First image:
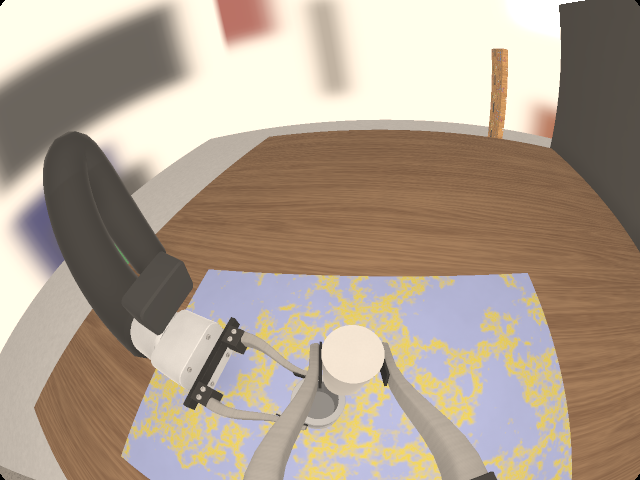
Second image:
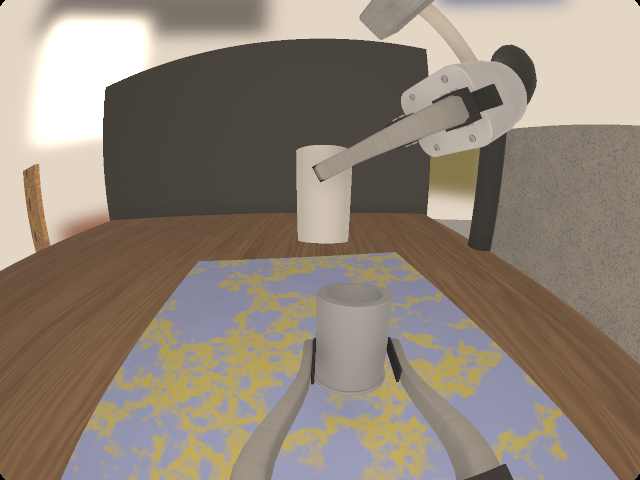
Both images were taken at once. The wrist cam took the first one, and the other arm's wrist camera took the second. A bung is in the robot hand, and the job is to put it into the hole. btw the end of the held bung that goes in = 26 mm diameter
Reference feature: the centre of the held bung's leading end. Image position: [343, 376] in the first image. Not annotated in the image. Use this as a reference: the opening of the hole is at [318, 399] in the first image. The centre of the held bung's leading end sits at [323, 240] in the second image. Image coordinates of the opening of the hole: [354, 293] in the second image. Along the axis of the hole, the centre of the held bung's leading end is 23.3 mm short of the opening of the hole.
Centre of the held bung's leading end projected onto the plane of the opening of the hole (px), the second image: [322, 286]
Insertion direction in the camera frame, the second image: [-0.02, 0.99, 0.11]

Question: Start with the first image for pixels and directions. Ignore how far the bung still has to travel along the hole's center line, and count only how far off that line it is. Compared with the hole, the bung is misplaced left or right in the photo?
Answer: Right

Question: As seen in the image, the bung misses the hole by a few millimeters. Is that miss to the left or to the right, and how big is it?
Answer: To the right, 14.7 mm
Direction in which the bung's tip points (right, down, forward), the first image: [-0.01, 0.71, 0.71]
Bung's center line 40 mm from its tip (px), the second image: [324, 158]
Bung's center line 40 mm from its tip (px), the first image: [352, 355]

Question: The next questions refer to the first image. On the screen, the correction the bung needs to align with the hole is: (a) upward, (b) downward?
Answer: (b) downward

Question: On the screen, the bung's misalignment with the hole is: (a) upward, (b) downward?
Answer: (a) upward
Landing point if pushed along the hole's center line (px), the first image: [340, 383]
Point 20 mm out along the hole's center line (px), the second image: [356, 250]
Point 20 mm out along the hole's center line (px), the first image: [318, 395]

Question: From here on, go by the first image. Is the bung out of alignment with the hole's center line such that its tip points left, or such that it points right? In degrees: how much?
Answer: 0°

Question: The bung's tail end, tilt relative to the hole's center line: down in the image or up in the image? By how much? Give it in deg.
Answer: 0°
